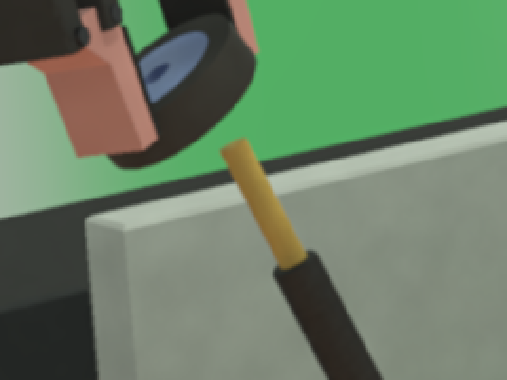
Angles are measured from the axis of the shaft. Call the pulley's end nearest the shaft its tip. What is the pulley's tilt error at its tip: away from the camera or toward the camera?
The tip is off by 11° away from the camera.
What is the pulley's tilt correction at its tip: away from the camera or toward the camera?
The tip needs 11° toward the camera.
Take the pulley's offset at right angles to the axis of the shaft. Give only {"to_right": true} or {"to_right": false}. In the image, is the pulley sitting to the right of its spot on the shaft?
{"to_right": false}
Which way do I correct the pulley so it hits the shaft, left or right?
right
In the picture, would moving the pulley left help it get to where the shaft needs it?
No
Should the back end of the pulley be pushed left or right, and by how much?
Right, 10°
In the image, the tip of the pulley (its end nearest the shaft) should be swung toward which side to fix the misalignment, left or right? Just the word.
left
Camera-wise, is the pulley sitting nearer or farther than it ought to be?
nearer
